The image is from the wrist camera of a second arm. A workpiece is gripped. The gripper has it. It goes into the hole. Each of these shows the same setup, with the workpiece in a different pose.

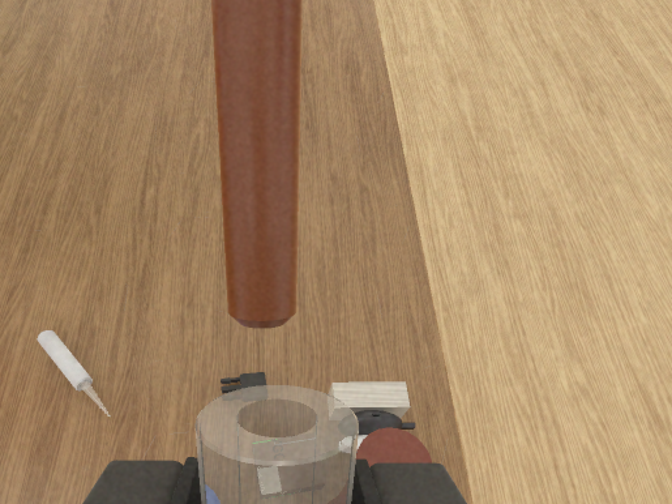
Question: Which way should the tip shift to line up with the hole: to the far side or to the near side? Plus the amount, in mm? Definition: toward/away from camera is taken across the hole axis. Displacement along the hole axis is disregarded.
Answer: Near side, 3 mm
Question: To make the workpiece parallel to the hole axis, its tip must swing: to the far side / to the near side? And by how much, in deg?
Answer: Near side, 1°

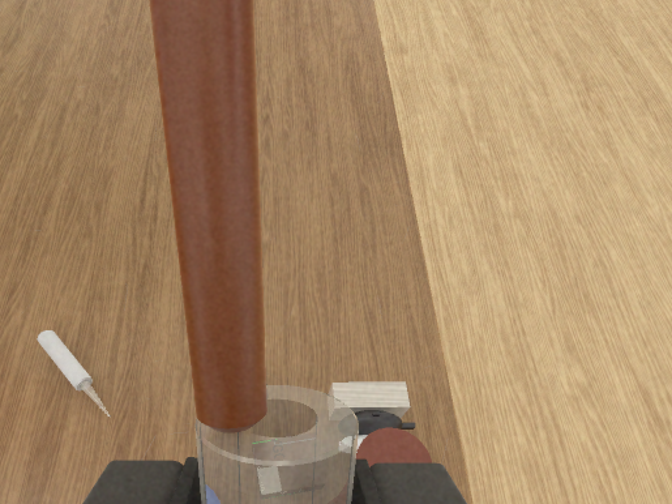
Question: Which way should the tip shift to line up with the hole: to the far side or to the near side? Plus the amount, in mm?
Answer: Far side, 3 mm
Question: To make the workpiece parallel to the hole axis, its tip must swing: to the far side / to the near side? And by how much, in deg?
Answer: 0°

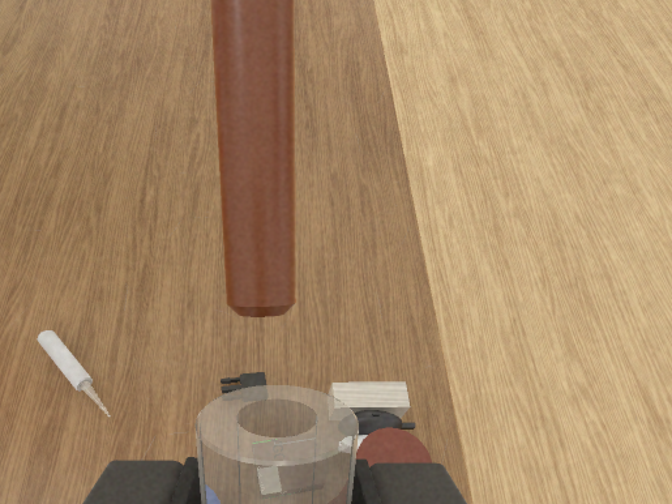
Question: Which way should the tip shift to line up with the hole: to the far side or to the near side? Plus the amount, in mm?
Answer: Near side, 3 mm
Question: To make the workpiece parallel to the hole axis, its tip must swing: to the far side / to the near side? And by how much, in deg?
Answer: Far side, 8°

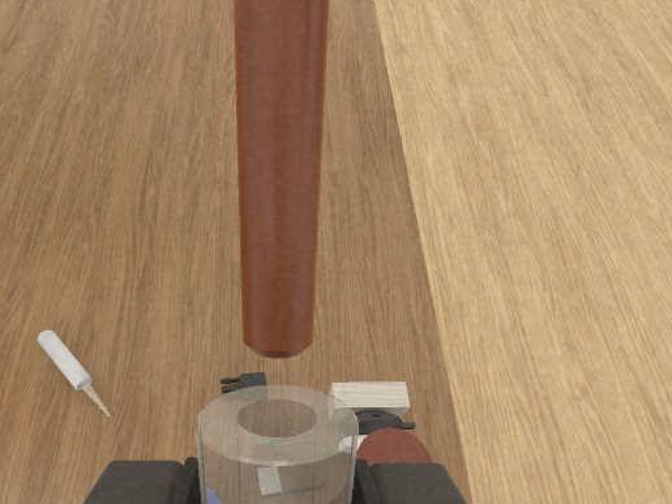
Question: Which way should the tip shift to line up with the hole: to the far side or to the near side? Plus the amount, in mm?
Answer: 0 mm
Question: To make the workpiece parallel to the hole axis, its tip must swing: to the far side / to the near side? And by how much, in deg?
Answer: 0°

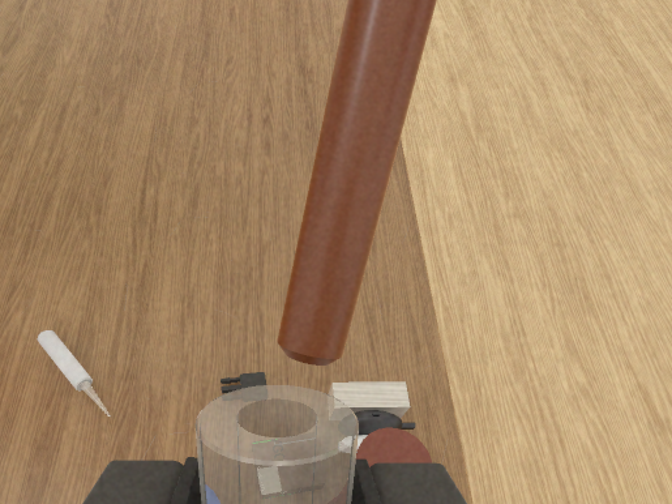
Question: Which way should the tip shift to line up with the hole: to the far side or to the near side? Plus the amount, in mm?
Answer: Near side, 2 mm
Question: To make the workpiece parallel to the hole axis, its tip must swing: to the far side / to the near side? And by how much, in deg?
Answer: Far side, 6°

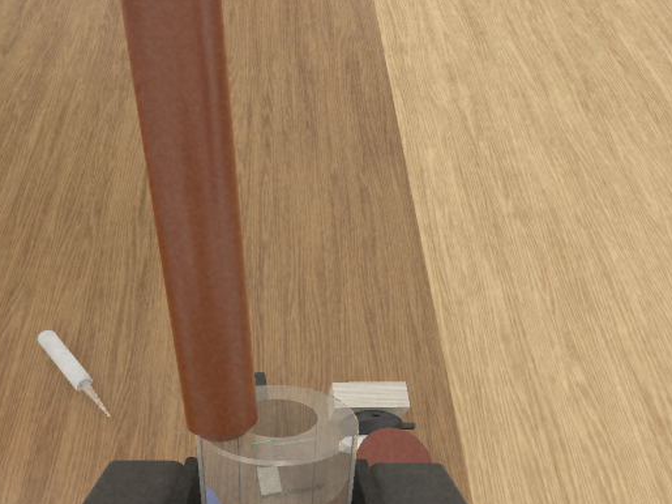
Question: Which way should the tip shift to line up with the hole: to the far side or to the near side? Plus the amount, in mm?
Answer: Far side, 4 mm
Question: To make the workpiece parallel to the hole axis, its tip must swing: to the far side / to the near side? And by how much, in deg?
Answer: Far side, 4°

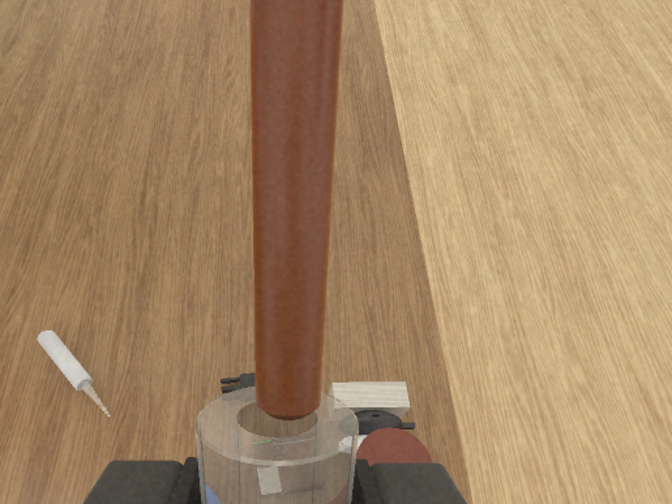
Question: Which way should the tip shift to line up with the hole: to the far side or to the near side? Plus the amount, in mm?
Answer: Near side, 1 mm
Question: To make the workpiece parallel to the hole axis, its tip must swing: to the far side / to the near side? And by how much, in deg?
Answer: 0°

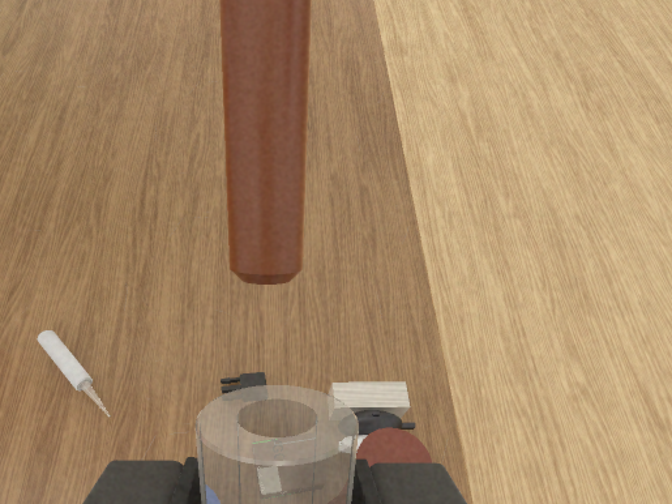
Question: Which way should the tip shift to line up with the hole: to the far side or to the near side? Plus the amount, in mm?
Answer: Near side, 2 mm
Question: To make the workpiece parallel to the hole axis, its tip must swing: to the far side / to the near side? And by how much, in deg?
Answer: 0°
